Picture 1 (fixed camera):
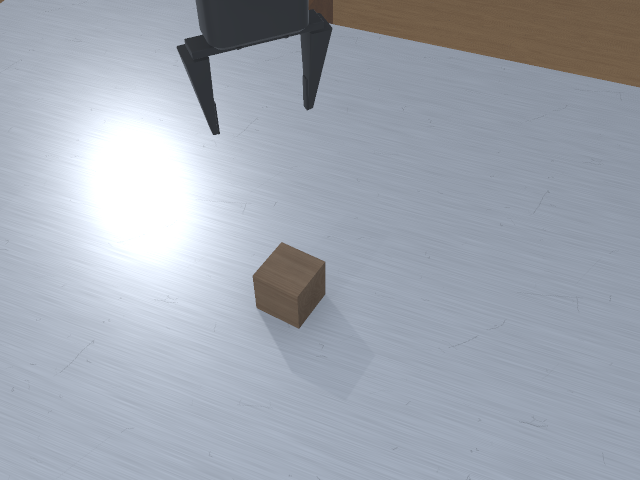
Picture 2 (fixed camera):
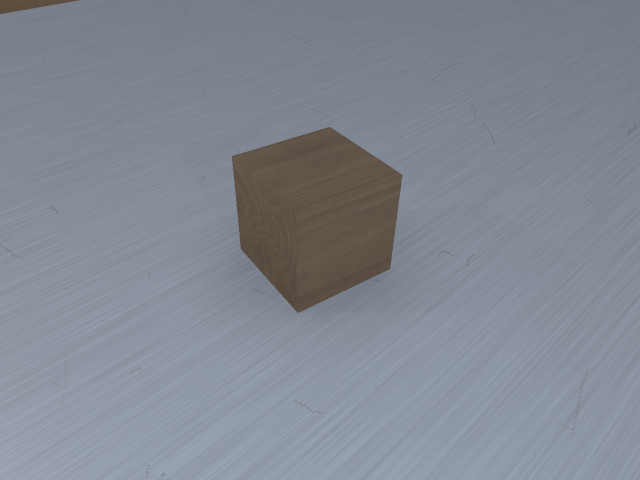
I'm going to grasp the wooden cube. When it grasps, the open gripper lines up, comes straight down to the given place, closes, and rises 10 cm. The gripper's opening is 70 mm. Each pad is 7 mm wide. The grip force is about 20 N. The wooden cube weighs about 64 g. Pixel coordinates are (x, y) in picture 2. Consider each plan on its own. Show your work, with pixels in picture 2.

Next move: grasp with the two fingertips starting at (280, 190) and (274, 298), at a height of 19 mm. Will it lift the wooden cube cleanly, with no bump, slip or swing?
Way in: clear.
The fingers overlap it by 29 mm from their tips.
They meet a corner or a slope.
That's too steep for friction to hold.
Answer: No.

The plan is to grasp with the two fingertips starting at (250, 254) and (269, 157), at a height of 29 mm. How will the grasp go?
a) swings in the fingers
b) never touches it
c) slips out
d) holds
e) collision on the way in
Way in: clear.
The fingers overlap it by 18 mm from their tips.
They meet a corner or a slope.
That's too steep for friction to hold.
Answer: c
